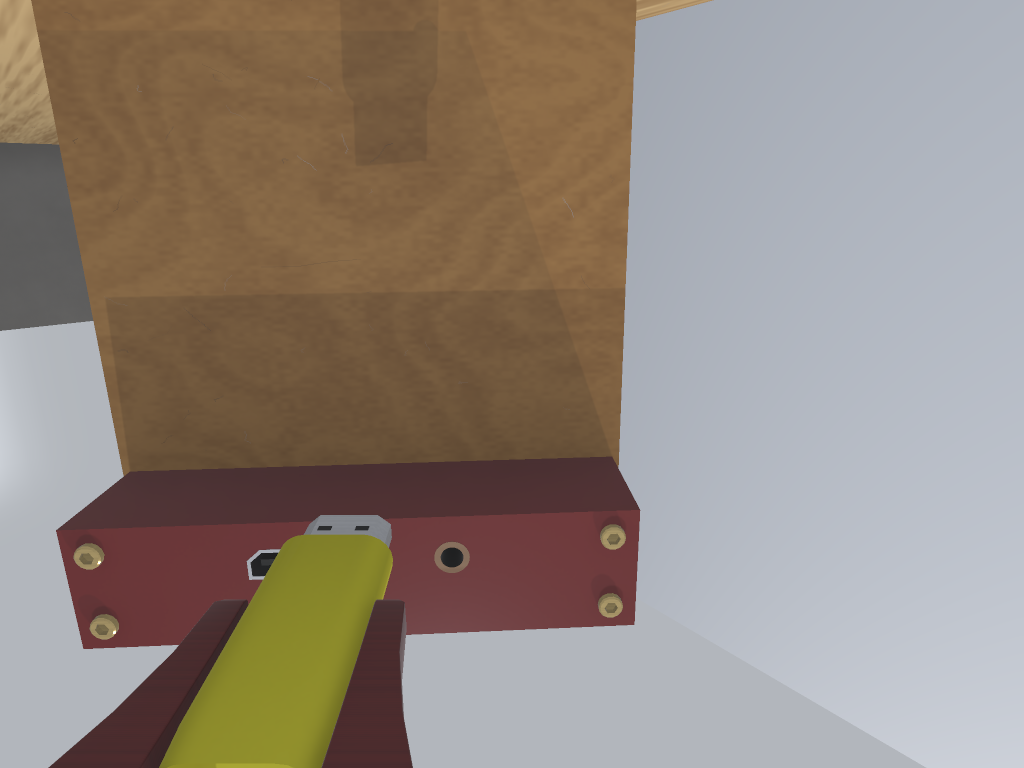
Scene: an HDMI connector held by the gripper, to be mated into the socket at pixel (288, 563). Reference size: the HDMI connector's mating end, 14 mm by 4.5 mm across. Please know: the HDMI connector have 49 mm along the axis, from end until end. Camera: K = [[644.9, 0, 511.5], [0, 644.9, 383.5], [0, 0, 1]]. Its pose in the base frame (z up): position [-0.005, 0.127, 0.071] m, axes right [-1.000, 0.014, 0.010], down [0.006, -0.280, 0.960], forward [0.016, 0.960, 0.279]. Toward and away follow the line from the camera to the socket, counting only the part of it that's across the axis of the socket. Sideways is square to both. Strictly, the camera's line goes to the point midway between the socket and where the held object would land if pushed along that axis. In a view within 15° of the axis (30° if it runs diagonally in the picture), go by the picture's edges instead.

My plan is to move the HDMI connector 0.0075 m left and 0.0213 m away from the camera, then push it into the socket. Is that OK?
Not yet. Tilt the HDMI connector's back end 5° towards the camera, pivoting on its tip. Then make that move, and guide it straight in.

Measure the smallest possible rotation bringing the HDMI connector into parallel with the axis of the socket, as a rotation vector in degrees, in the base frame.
[4, 0, -3]

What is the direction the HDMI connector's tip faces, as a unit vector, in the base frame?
[0.01, 1.00, -0.07]

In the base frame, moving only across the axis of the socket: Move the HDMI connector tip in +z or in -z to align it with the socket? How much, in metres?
+z, 0.0157 m

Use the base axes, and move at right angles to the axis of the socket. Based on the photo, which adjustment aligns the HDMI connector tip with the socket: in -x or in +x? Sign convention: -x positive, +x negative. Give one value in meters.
-0.0162
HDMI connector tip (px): (350, 525)
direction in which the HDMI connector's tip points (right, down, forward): [0.00, -0.35, 0.94]
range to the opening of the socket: 14.1 cm
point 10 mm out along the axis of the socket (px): (273, 593)
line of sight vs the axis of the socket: 35°
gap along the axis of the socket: 0.0145 m
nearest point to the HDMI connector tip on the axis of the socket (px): (265, 608)
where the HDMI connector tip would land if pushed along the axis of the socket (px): (364, 489)
